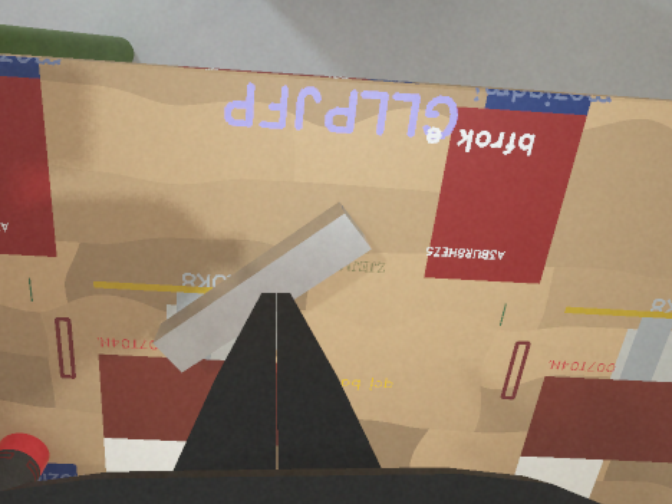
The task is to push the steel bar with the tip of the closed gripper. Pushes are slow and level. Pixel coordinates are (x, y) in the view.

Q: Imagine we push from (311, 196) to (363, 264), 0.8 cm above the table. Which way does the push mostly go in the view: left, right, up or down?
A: down

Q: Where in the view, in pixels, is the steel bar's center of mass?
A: (258, 288)

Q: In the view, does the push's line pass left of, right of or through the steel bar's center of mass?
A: Right of it

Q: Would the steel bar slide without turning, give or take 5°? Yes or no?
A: No
